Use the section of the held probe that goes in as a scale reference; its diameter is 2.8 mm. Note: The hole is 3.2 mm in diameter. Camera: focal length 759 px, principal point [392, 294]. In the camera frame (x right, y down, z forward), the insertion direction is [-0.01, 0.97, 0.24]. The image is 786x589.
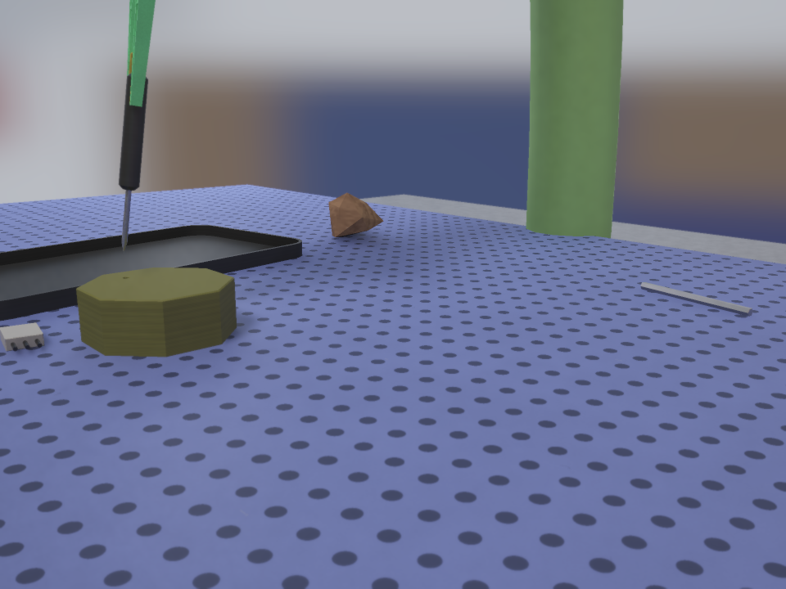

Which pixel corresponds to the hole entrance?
[126, 277]

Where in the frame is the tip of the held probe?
[123, 250]

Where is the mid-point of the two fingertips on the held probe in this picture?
[133, 105]

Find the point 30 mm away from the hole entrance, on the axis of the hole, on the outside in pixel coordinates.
[121, 217]

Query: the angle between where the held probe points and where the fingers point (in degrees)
0.0 deg

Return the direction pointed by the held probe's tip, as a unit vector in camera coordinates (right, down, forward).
[-0.15, 0.97, 0.19]

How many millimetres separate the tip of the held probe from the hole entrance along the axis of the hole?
13.0 mm

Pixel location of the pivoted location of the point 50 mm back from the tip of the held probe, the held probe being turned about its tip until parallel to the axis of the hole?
[115, 148]

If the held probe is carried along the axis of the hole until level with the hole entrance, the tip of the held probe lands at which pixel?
[125, 276]

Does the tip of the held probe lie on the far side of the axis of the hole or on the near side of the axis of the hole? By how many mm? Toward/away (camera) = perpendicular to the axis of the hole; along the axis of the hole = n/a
Can't tell exactly from this view: somewhere between 2.0 mm to the near side and 8.0 mm to the far side. I'd look again from closer, or from another side.

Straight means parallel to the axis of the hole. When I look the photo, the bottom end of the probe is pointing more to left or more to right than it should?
left

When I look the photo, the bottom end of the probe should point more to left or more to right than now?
right
